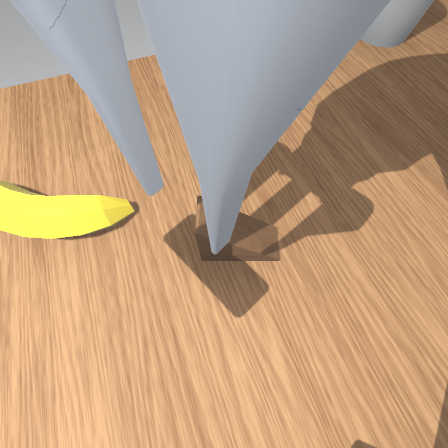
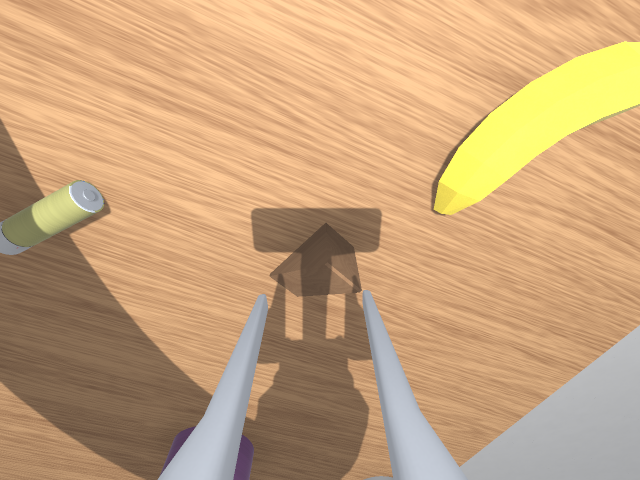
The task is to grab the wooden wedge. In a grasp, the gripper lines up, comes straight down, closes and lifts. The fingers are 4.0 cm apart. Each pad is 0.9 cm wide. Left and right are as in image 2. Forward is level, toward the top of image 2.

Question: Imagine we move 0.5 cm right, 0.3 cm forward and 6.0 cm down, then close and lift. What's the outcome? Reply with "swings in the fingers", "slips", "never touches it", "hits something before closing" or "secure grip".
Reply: never touches it

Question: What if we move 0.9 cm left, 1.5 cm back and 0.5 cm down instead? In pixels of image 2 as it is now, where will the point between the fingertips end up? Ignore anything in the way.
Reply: [294, 317]

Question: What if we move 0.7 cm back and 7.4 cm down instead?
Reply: [316, 231]

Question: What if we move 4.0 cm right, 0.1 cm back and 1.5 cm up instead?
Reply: [420, 327]

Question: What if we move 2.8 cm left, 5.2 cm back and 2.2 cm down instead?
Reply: [265, 344]
